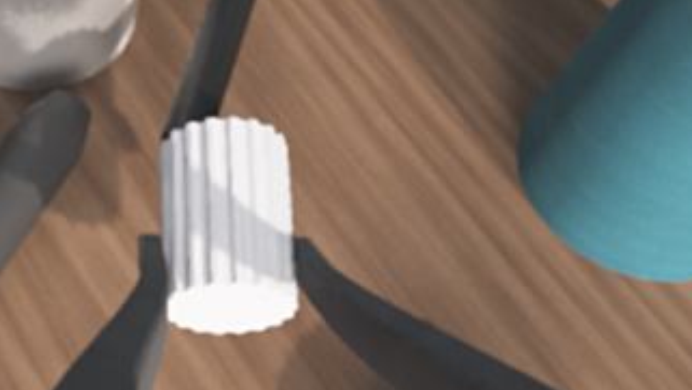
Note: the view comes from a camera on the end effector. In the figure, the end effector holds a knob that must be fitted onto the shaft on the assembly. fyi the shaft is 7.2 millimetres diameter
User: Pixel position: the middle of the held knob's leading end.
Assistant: (222, 150)

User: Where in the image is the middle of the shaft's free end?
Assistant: (183, 145)

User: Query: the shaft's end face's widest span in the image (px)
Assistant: 49 px

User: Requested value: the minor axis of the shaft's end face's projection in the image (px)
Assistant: 28 px

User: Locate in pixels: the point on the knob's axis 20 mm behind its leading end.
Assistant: (227, 283)

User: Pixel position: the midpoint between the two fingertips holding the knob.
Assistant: (221, 248)

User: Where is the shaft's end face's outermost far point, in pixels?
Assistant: (179, 158)

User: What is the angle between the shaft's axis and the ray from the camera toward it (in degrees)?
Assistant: 55°

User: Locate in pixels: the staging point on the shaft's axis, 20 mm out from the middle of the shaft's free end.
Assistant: (145, 259)

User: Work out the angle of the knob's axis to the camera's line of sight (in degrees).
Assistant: 60°

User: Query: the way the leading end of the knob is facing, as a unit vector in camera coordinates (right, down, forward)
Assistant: [0.03, -0.90, 0.43]

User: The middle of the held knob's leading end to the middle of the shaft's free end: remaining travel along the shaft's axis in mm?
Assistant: 3.7 mm

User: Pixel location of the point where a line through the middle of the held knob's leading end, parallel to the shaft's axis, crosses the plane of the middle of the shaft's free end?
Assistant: (229, 129)

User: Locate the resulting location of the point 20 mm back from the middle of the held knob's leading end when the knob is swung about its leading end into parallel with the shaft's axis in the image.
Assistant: (184, 271)

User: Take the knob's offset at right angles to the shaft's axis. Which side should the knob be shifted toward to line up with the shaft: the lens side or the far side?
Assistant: the far side

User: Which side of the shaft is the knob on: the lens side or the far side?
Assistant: the lens side

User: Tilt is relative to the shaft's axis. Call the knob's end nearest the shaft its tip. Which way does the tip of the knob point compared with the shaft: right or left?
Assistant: Left

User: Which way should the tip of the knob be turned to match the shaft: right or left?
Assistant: Right

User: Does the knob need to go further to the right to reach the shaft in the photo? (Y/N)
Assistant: N

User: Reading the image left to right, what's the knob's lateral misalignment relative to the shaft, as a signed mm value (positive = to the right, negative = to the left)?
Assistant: +5.4 mm

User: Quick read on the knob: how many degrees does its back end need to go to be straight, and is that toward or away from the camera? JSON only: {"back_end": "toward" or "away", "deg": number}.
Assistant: {"back_end": "toward", "deg": 3}
